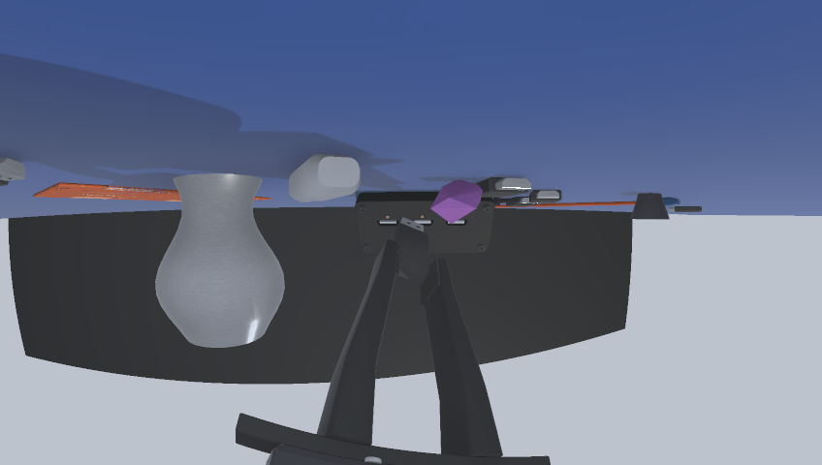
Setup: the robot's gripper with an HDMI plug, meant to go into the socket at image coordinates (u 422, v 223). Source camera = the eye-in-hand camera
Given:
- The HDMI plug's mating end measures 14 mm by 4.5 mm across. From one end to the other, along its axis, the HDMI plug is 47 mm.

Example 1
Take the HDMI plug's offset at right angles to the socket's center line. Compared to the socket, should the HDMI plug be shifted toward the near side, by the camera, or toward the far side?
Toward the far side, 8.8 mm.
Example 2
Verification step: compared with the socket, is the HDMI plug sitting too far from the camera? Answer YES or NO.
NO
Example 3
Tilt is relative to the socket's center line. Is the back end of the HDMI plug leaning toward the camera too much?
Yes
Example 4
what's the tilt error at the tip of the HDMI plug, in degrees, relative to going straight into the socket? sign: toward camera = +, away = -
-2°
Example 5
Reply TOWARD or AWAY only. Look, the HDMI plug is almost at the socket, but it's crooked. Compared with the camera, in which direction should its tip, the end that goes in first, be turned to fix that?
TOWARD
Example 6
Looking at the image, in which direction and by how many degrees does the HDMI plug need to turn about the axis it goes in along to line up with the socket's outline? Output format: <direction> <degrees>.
counterclockwise 27
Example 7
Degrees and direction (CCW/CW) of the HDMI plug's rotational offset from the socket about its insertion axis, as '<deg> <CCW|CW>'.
27 CW
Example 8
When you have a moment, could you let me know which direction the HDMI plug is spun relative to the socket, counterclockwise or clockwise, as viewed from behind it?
Clockwise
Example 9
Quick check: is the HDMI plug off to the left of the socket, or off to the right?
It's off to the left.
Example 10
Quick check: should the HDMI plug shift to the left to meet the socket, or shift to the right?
It should shift to the right.
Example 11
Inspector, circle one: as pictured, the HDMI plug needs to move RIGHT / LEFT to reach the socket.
Right
